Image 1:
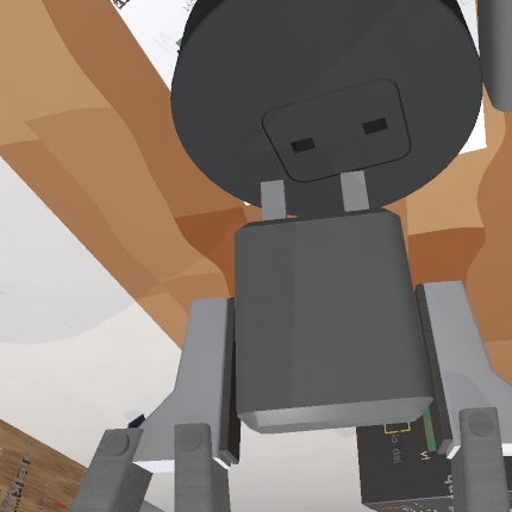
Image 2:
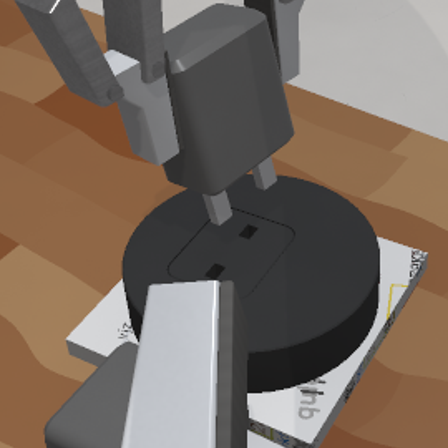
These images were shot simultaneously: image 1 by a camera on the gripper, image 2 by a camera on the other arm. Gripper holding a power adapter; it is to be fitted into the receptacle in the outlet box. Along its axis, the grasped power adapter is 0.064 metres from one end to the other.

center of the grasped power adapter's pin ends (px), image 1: (312, 178)
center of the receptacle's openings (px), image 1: (338, 135)
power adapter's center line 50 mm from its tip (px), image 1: (330, 360)
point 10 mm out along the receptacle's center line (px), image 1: (340, 159)
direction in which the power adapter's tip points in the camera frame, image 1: [-0.07, -0.89, 0.45]
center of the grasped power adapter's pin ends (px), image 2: (245, 202)
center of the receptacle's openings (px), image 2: (232, 251)
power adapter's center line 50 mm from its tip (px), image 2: (207, 71)
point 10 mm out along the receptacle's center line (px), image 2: (230, 229)
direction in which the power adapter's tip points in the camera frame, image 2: [0.21, 0.84, 0.50]
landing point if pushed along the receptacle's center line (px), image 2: (248, 238)
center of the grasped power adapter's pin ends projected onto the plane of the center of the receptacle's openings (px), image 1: (310, 139)
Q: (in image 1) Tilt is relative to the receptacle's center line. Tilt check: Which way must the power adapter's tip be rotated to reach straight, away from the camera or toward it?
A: The tip must be rotated 11.7° away from the camera.
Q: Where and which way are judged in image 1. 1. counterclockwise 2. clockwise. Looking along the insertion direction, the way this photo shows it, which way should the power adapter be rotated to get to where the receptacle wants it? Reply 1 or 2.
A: 1
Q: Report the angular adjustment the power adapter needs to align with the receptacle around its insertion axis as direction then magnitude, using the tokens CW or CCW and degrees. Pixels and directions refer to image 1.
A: CCW 13.2
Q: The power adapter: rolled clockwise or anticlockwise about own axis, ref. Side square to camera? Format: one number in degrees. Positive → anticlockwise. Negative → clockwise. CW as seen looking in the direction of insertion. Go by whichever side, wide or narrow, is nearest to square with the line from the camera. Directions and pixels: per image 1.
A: 1.1
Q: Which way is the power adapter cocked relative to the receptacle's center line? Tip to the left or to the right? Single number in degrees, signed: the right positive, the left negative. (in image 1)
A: -2.7
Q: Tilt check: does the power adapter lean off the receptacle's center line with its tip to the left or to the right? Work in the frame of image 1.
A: left
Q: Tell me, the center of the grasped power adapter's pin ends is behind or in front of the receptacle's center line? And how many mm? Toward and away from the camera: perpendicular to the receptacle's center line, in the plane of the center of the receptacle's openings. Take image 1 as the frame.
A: behind, 0.6 mm
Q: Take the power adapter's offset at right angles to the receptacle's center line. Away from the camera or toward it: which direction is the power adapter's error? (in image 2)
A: Away from the camera.
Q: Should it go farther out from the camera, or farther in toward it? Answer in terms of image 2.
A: Farther in toward the camera, 5.9 mm.
